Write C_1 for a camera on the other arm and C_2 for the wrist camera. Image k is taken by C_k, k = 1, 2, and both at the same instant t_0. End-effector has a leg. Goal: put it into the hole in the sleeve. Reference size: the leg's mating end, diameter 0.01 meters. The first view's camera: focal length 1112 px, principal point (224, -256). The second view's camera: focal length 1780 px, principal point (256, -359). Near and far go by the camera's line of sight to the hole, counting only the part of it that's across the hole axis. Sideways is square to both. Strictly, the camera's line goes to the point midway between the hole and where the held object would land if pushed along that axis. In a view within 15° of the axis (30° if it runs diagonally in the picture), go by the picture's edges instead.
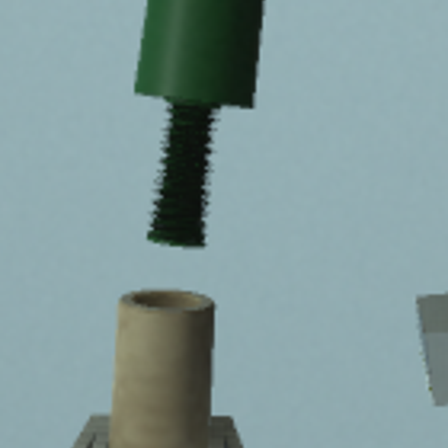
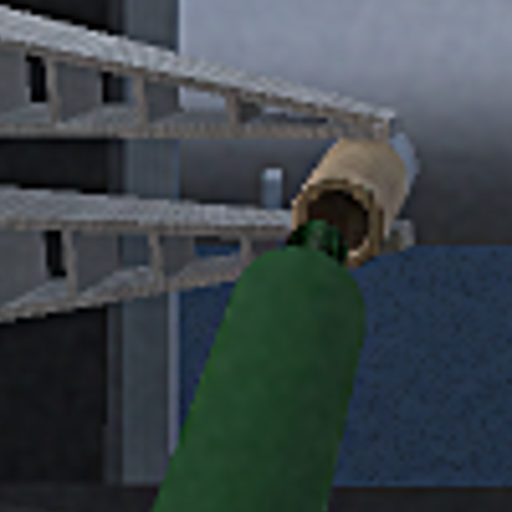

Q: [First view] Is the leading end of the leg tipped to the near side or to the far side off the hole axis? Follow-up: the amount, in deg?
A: 4.6 degrees to the near side
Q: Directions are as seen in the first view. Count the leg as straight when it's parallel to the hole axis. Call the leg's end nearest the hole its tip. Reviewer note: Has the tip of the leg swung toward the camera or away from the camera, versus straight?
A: The tip has swung 4.6° toward the camera.
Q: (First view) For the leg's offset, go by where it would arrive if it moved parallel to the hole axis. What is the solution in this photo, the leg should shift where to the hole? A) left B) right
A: A
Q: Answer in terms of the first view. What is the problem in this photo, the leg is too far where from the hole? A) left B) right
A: B
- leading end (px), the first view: (175, 243)
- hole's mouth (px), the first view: (166, 299)
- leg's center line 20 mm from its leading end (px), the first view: (192, 112)
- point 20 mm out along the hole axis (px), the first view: (173, 166)
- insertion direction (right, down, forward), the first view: [-0.04, 0.97, -0.25]
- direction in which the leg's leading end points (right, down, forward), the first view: [-0.12, 0.94, -0.33]
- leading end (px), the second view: (317, 248)
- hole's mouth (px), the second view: (337, 223)
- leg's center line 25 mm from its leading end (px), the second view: (295, 323)
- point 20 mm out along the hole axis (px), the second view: (310, 268)
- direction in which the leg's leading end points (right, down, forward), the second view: [0.16, -0.10, 0.98]
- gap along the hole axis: 8.7 mm
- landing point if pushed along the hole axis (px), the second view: (328, 229)
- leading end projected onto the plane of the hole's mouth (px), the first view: (172, 302)
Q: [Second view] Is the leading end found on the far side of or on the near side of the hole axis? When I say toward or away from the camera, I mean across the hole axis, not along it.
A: far side
